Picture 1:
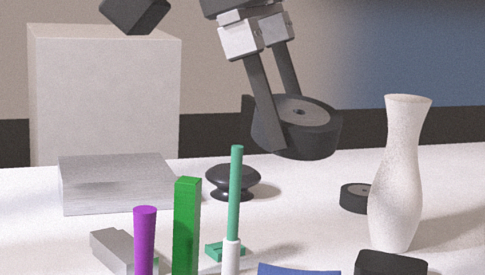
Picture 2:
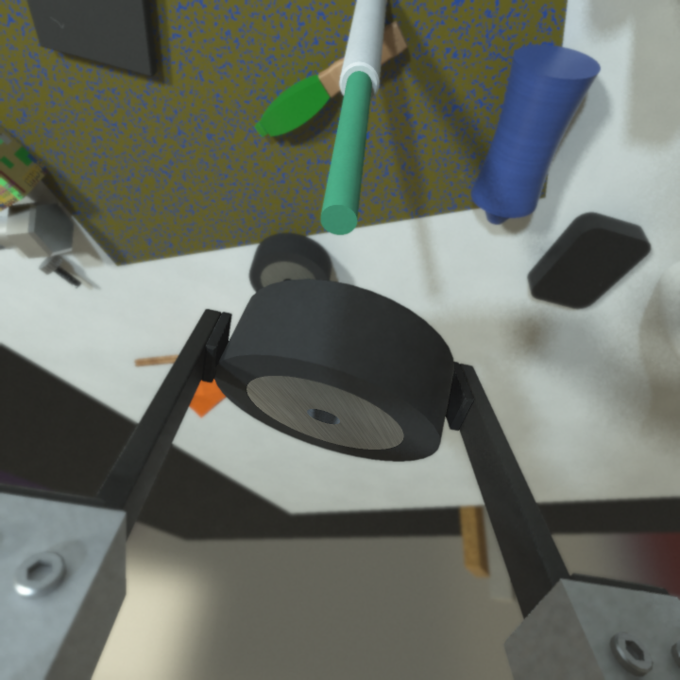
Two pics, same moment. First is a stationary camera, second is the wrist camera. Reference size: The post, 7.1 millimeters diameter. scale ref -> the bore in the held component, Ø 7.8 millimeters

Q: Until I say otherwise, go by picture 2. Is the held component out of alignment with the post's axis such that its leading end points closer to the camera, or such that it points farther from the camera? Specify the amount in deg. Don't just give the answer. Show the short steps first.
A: Leading end at (346, 346)
10 mm back along its center line: (334, 382)
If it were straight, that would be at (343, 381)
The difference has a component of 3.0 px farther from the camera
At about 2.27 px/mm, that's 3.0 / 2.27 = 1.3 mm
Its back end leans asin(1.3 / 10) = 7° that way, so its leading end points closer to the camera
Answer: closer, 7°
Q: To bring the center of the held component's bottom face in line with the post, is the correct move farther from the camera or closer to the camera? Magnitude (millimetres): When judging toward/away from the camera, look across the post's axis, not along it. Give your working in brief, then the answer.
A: Picture 2: leading end at (346, 346), post at (338, 220)
Picture 1: leading end at (293, 140), post at (237, 146)
Let g be the gap along the axis, d the offset away from picture 2's camera, and s the offset to the right in picture 2
s ≈ 5.0 mm
In picture 2 it looks 29.0 mm out along the axis: 0.61 g + 0.79 d - 0.04 s = 29.0
In picture 1 it looks 5.7 mm out along the axis: 0.96 g - 0.04 d + 0.27 s = 5.7
Solving: g = 5.9 mm, d = 32.4 mm
Answer: closer, 32.4 mm
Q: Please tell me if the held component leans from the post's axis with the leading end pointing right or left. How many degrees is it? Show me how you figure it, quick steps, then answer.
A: Leading end at (346, 346)
10 mm back along its center line: (334, 382)
If it were straight, that would be at (343, 381)
The difference has a component of 8.2 px left
At about 4.34 px/mm, that's 8.2 / 4.34 = 1.9 mm
Its back end leans asin(1.9 / 10) = 11° that way, so its leading end points right
Answer: right, 11°
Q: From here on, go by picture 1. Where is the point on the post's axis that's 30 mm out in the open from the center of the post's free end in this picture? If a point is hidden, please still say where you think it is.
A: (240, 96)
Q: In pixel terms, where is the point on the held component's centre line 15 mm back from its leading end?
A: (298, 117)
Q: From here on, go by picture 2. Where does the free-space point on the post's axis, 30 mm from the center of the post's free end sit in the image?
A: (319, 346)
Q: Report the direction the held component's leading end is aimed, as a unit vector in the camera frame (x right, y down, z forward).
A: [0.29, -0.82, 0.49]
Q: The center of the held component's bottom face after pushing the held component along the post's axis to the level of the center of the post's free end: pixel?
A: (348, 328)
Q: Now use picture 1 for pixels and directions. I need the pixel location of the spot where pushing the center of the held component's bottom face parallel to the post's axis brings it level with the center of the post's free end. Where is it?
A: (292, 149)
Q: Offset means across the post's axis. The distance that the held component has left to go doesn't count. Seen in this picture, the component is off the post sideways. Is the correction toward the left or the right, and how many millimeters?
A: Toward the left, 32.7 mm
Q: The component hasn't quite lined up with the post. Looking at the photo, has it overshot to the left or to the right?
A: It has overshot to the right.
